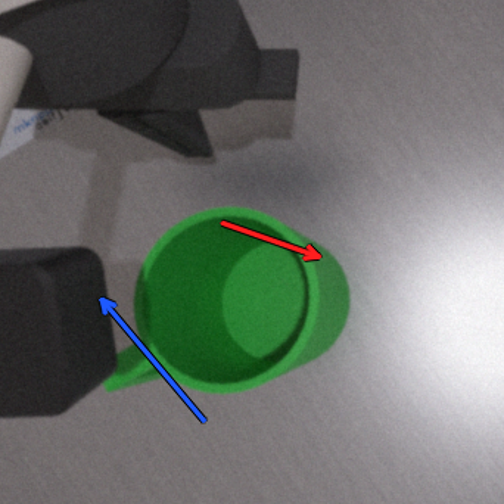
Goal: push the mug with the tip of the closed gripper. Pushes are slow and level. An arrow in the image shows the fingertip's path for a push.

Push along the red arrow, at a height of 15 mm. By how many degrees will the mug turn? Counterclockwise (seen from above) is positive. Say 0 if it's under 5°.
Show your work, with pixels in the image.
The push goes from (222, 223) to (318, 256).
In the image, it goes mostly right.
The center of mass is at (252, 306). Projected to the push's height, it's at (266, 306).
The push's line passes above the center of mass.
Pushing right, above the center of mass, turns it clockwise.
Answer: -36
